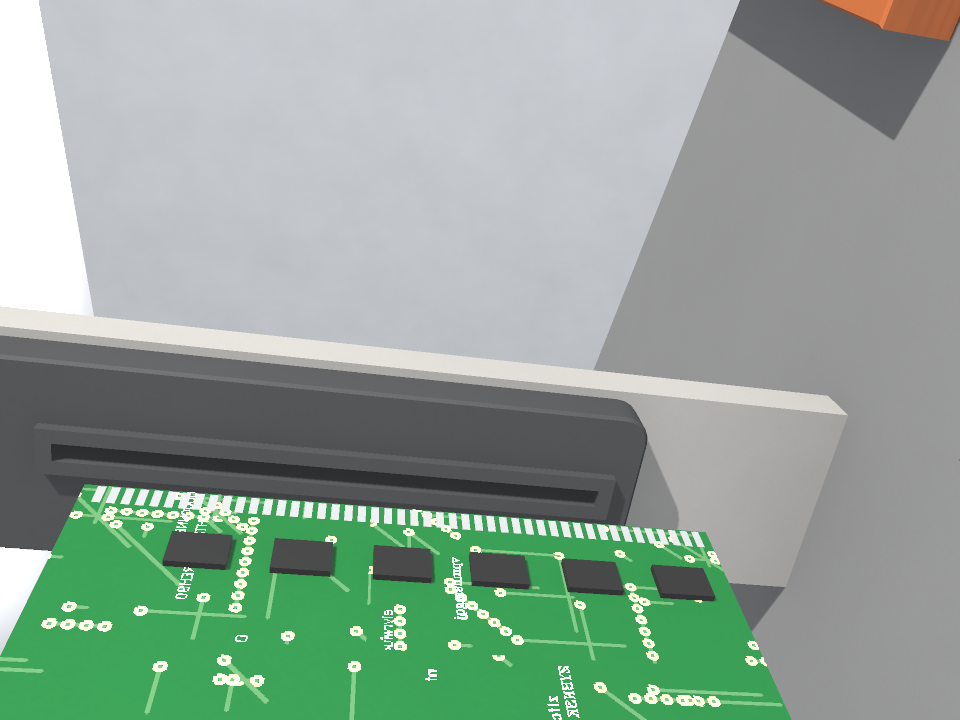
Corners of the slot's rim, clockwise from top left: [55, 444], [595, 491], [591, 506], [55, 461]
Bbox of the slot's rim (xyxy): [55, 444, 595, 506]
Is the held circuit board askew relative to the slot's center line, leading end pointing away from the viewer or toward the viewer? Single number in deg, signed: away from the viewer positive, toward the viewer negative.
-6
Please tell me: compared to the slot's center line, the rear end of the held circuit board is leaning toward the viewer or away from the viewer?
Away
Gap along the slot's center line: 23.4 mm
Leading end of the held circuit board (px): [411, 512]
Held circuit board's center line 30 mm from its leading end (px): [415, 666]
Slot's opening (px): [336, 477]
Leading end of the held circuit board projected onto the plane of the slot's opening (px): [408, 439]
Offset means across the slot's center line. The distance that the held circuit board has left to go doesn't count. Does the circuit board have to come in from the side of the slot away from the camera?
No
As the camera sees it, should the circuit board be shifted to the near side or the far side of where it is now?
the far side
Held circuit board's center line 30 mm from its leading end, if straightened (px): [416, 648]
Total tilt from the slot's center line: 6°
